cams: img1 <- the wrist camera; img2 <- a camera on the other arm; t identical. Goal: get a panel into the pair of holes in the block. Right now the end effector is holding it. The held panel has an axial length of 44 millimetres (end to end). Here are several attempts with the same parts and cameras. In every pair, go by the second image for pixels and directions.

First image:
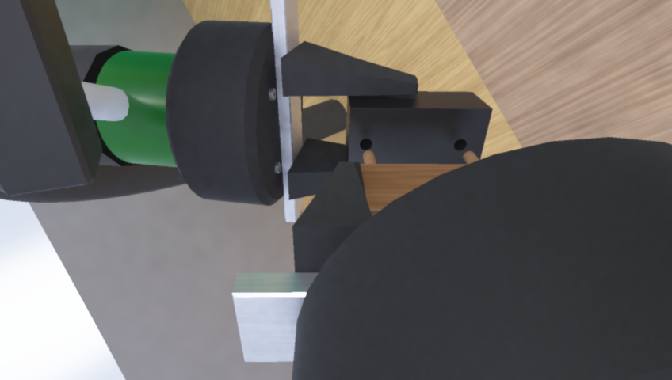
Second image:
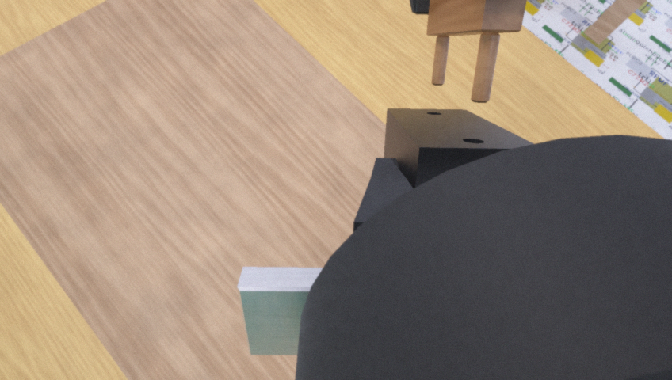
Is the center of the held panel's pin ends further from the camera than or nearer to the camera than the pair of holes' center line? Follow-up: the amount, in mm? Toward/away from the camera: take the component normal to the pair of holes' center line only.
0 mm
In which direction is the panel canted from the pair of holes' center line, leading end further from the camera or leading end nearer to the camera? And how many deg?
0°
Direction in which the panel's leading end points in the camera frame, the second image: [-0.02, 0.93, 0.37]
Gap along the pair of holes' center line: 10 mm

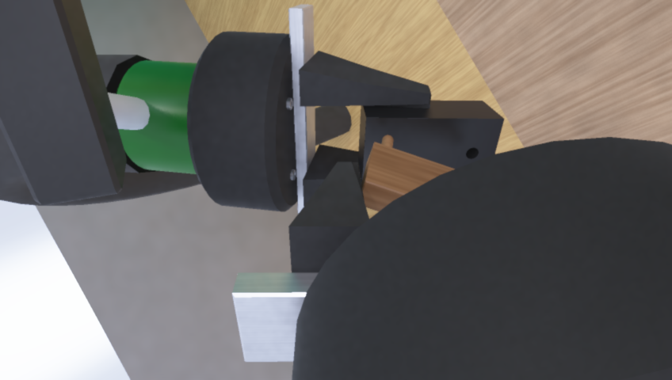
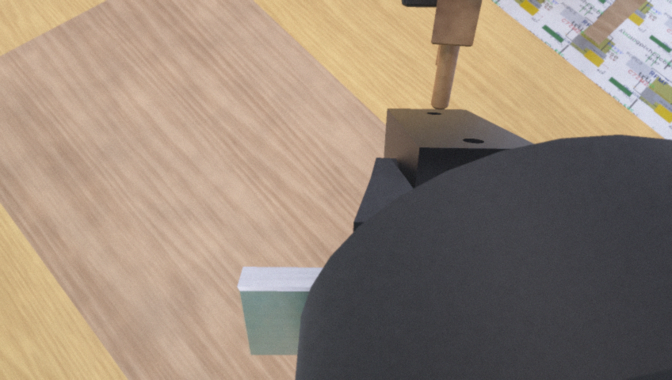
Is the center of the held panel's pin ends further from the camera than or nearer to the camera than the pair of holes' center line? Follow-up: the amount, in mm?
1 mm nearer
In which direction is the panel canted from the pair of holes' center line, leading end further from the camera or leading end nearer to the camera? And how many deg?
11° further
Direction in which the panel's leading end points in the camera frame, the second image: [-0.02, 0.83, 0.56]
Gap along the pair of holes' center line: 12 mm

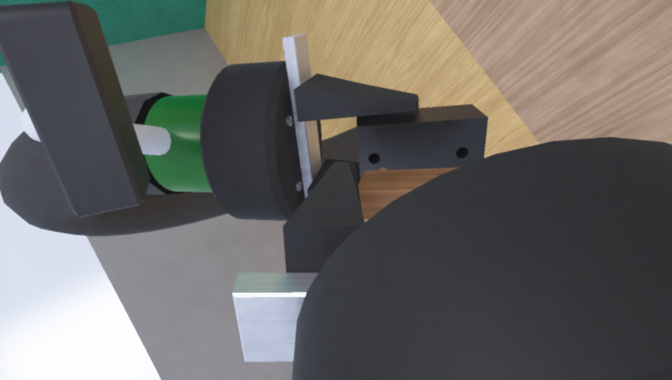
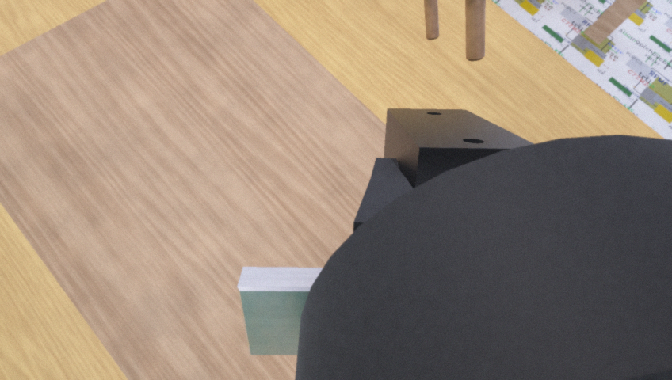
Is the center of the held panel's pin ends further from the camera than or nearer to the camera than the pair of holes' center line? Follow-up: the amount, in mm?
2 mm further
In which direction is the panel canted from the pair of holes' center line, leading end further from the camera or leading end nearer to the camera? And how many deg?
11° further
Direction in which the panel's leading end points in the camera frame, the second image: [0.18, 0.85, 0.49]
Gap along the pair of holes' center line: 22 mm
